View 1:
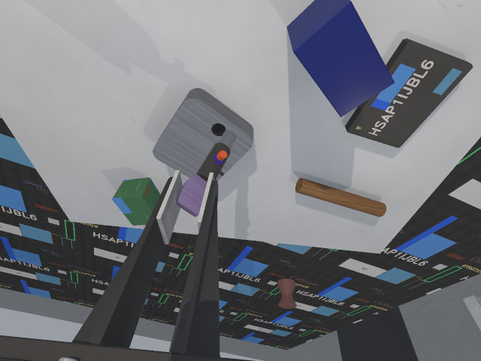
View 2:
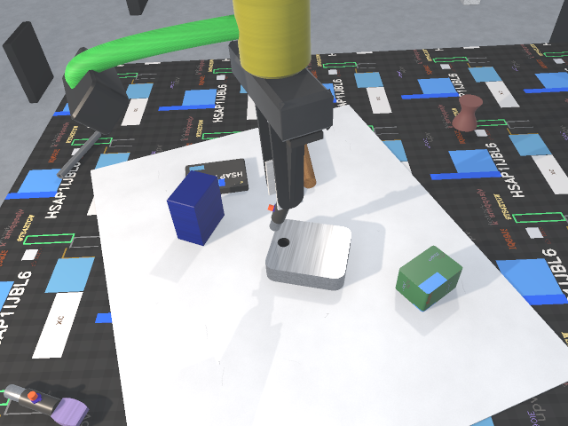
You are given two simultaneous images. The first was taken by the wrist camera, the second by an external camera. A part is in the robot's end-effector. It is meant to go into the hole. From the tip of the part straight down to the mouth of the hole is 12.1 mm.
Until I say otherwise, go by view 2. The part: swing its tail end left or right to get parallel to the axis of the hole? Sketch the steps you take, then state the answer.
Leading end at (274, 226)
20 mm back along its center line: (279, 214)
If it were straight, that would be at (273, 210)
The difference has a component of 5.8 px right
At about 1.18 px/mm, that's 5.8 / 1.18 = 4.9 mm
Its tail end leans asin(4.9 / 20) = 14° that way, so its leading end points left
=> left
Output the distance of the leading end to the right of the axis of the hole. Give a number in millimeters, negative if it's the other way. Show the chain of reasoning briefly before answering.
Leading end at (274, 226), hole at (283, 242)
Gap along the axis ≈ 12.1 mm
Pushed straight in, it lands at (275, 236)
Its miss has a component of 7.8 px left
Scale that way ≈ 1.12 px/mm
Offset = 7.8 / 1.12 = 7.0 mm
=> -7.0
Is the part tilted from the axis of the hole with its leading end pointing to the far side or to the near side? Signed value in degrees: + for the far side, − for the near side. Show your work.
Leading end at (274, 226)
20 mm back along its center line: (279, 214)
If it were straight, that would be at (273, 210)
The difference has a component of 3.4 px to the near side
At about 0.83 px/mm, that's 3.4 / 0.83 = 4.1 mm
Its tail end leans asin(4.1 / 20) = 12° that way, so its leading end points to the far side
=> 12
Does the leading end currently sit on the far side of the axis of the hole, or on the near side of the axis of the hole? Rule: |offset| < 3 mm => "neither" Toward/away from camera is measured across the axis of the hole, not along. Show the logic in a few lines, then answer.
View 2: leading end at (274, 226), hole at (283, 242)
View 1: leading end at (230, 135), hole at (218, 129)
Let g be the gap along the axis, d the offset away from view 2's camera, and s the offset to the right in view 2
s ≈ -7.0 mm
In view 2 it looks 14.1 mm out along the axis: 0.66 g + 0.75 d + 0.01 s = 14.1
In view 1 it looks 8.9 mm across the axis (right is positive): 1.0 d - 0.09 s = 8.9
Solving: g = 12.1 mm, d = 8.3 mm
=> far side
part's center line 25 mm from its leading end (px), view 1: (215, 160)
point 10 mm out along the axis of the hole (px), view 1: (216, 137)
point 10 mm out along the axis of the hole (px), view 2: (283, 234)
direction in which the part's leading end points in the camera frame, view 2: [-0.22, 0.54, 0.81]
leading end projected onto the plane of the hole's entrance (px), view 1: (232, 126)
